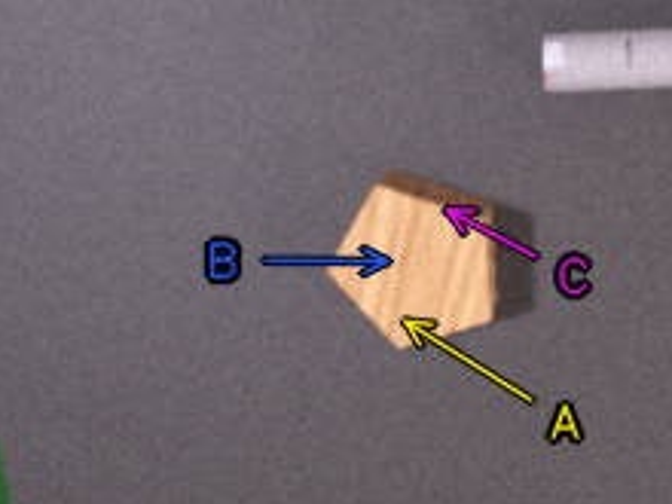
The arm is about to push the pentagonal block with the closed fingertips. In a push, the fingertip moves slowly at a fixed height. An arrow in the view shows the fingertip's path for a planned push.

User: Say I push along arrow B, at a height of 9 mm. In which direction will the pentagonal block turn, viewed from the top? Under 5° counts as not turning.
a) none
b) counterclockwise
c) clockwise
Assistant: a
